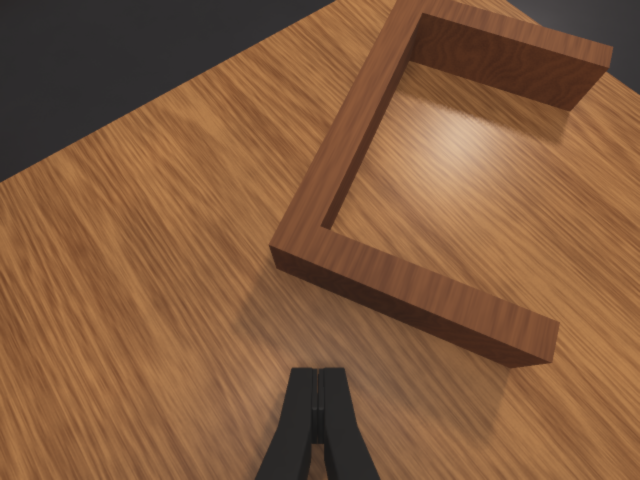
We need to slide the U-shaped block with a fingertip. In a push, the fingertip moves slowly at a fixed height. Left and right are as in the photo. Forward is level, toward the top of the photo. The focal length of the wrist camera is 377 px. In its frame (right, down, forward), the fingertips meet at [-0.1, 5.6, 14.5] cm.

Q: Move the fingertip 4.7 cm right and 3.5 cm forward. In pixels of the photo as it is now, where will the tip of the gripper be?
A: [429, 294]

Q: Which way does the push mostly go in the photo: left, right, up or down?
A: right

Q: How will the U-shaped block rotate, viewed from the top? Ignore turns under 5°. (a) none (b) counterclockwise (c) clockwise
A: b
